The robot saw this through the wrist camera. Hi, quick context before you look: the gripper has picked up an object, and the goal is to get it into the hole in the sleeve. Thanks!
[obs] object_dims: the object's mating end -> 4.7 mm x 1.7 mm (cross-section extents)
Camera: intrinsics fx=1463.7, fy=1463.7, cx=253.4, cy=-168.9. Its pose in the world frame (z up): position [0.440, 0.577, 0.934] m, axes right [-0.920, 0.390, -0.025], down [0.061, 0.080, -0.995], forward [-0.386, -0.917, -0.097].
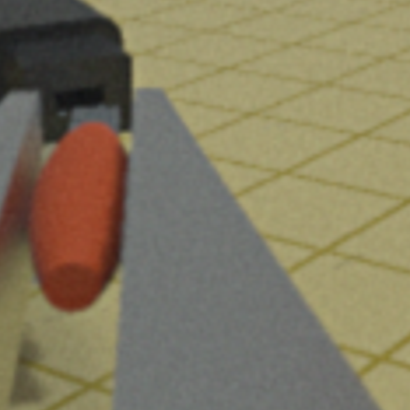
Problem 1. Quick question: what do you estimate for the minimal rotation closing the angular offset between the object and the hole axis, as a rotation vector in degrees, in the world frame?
[1, 0, 19]

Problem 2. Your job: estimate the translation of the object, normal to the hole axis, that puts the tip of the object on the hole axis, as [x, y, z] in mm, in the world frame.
[0.7, 0.0, 0.9]
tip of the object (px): x=97, y=115
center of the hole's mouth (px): x=80, y=99
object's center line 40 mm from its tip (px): x=74, y=274
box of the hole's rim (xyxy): [55, 85, 105, 113]
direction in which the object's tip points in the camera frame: [-0.06, -0.11, 0.99]
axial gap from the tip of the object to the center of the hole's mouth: 3.6 mm
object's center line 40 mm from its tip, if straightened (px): x=246, y=248
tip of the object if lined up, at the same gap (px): x=90, y=108
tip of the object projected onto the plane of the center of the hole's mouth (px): x=87, y=107
